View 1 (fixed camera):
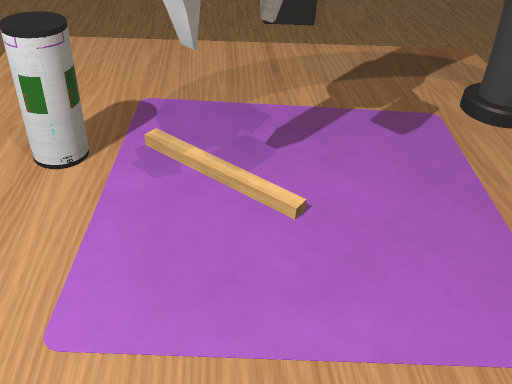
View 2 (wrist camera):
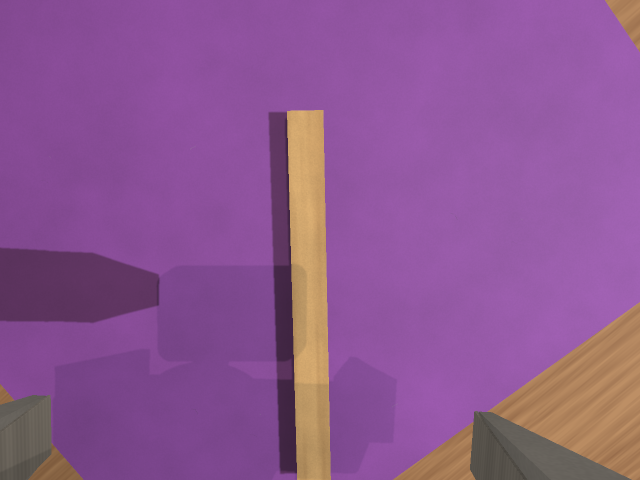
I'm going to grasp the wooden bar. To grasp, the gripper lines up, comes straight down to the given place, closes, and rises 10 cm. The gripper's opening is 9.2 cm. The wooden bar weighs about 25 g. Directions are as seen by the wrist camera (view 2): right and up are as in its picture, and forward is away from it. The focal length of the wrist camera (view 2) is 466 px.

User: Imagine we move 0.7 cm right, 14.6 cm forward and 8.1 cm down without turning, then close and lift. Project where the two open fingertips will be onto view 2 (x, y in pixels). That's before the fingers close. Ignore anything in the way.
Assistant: [222, 469] and [394, 475]

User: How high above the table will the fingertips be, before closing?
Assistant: 0.4 cm

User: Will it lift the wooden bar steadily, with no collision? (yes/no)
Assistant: yes
